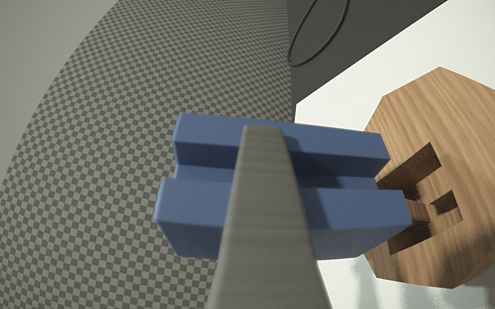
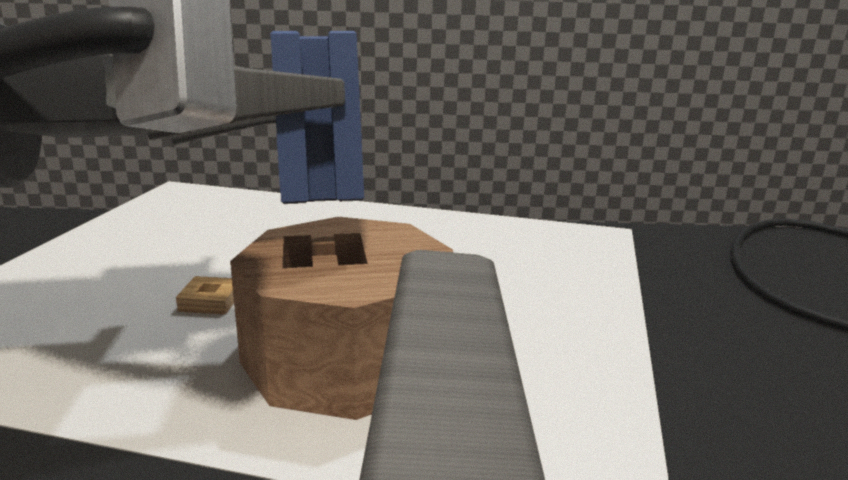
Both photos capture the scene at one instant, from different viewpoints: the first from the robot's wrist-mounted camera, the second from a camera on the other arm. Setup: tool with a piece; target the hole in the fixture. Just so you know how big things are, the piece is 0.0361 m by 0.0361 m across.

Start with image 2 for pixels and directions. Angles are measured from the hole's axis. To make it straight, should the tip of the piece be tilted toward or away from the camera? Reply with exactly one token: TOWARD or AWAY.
AWAY

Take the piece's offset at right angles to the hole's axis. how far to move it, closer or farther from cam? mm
closer, 6.2 mm

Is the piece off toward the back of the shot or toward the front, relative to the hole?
Toward the back
